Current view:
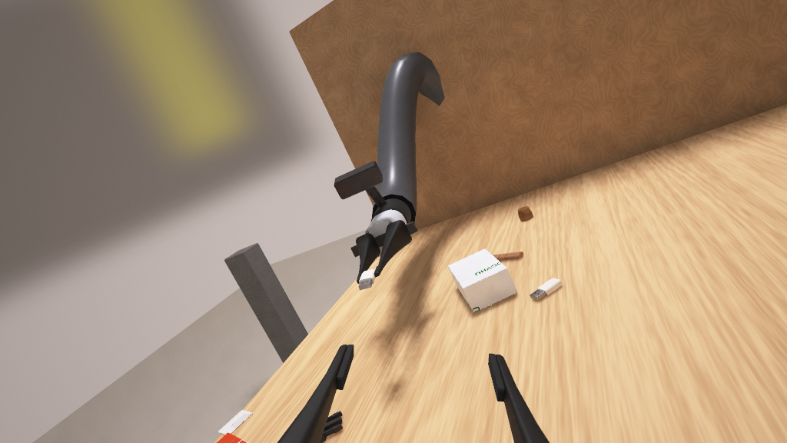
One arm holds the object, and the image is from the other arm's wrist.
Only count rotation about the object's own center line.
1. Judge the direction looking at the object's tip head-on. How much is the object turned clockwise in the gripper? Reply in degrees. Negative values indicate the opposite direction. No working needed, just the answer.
9
